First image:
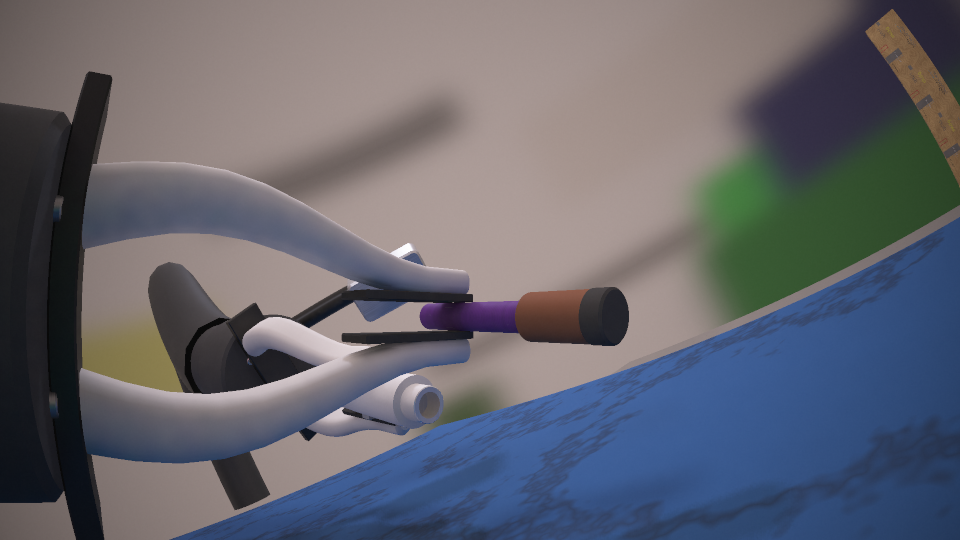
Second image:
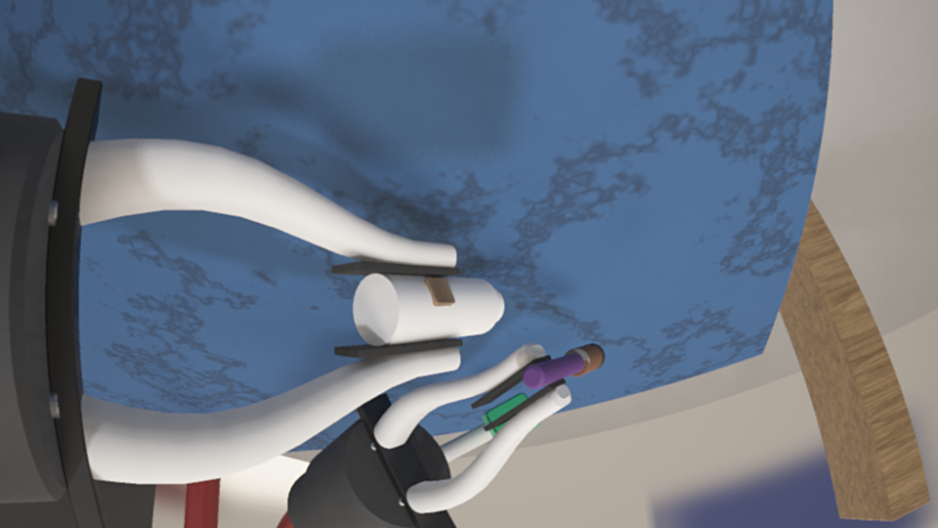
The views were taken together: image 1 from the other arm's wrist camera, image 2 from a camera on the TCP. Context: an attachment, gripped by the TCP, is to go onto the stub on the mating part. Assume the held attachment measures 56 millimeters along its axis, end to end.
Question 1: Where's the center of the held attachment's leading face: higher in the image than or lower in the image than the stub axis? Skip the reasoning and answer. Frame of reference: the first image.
lower
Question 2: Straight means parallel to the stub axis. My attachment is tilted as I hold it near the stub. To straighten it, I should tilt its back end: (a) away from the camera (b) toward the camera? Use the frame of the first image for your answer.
a
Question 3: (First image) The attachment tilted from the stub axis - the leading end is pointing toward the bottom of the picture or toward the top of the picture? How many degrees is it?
up, 1.7 degrees
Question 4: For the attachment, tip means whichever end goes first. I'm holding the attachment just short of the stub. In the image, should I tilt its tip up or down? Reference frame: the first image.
Down
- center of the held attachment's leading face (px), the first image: (429, 405)
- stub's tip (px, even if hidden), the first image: (428, 316)
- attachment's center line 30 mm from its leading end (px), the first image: (382, 394)
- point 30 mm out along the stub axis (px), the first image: (385, 315)
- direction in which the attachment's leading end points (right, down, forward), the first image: [0.73, -0.08, -0.68]
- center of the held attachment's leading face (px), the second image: (489, 305)
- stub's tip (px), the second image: (532, 377)
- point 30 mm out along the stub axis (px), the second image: (489, 391)
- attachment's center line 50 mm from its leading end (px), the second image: (389, 309)
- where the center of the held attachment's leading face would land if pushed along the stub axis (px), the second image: (489, 305)
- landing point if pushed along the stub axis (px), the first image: (430, 405)
